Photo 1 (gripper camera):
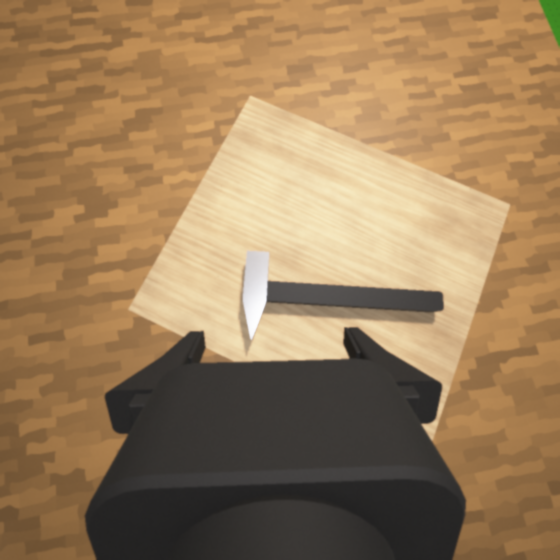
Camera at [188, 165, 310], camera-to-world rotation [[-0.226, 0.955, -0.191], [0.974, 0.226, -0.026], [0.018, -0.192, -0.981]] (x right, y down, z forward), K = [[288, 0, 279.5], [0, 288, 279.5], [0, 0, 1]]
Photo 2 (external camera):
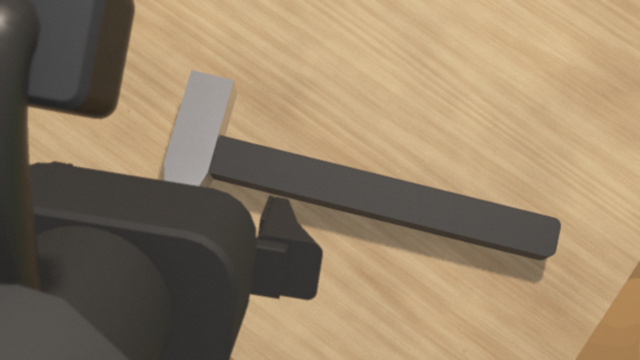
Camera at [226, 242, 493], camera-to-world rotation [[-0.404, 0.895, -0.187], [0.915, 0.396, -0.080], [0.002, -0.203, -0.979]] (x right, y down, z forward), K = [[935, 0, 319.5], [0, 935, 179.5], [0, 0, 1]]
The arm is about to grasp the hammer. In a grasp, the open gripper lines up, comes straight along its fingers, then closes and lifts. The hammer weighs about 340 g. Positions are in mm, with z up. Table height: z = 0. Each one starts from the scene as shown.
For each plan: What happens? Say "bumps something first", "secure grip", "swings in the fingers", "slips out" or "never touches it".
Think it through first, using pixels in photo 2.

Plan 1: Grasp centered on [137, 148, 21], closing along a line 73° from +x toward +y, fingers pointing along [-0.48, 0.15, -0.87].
Open fingertips: [169, 95] and [273, 185]
Their height above the table: 21 mm
Way in: clear.
The fingers overlap it by 5 mm from their tips.
They meet a corner or a slope.
That's too steep for friction to hold.
Answer: slips out

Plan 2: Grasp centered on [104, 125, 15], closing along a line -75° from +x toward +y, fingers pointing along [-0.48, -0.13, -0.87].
Open fingertips: [143, 61] and [277, 82]
Their height above the table: 15 mm
Way in: clear.
The fingers overlap it by 12 mm from their tips.
Width at the pads: 22 mm
Once gripped, the pads press on it head-on.
Weight: about 340 g
Center of mass: [218, 151]
The pads can hold that.
Answer: secure grip

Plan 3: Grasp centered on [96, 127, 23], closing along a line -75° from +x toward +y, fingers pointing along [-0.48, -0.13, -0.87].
Open fingertips: [149, 43] and [285, 64]
Their height above the table: 23 mm
Way in: clear.
Between the pads: nothing. They close 4 mm to the side of it.
Answer: never touches it
